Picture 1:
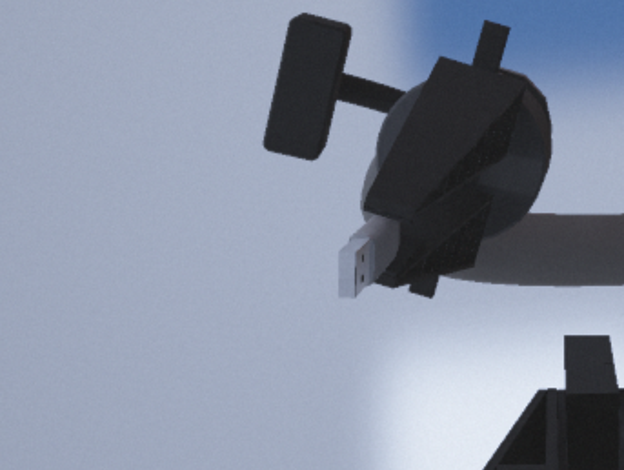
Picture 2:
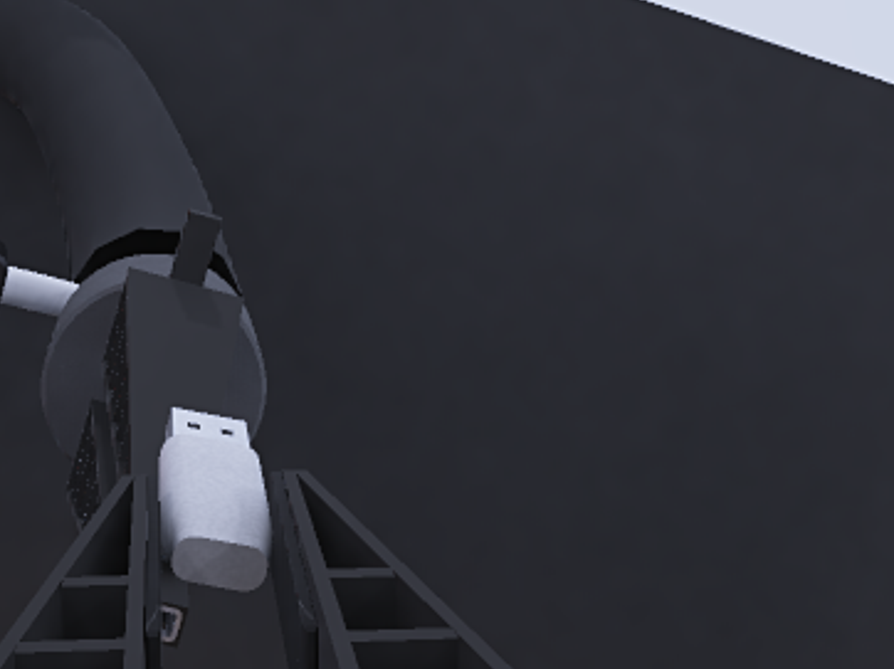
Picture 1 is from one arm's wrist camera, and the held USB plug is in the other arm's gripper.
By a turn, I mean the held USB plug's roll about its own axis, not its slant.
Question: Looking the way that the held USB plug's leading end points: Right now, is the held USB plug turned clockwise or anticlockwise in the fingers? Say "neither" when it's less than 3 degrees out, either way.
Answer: Clockwise
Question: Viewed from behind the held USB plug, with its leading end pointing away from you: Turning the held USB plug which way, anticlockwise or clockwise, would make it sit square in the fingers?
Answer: Anticlockwise
